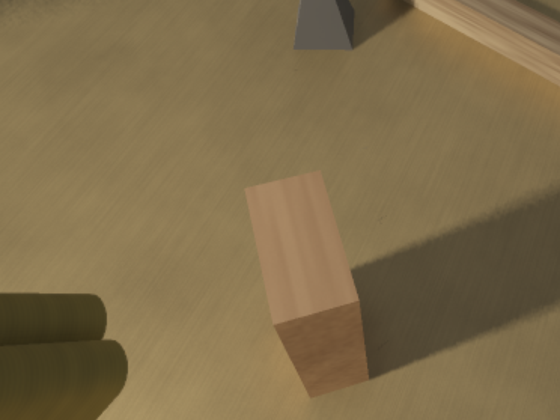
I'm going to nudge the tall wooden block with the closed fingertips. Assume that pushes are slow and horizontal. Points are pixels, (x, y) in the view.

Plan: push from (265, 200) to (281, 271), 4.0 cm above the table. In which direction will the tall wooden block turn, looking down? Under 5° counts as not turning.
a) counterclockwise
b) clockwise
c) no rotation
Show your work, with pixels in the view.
In the view, it goes mostly down.
The center of mass is at (314, 296).
The push's line passes left of the center of mass.
Pushing down, left of the center of mass, turns it counterclockwise.
Answer: a
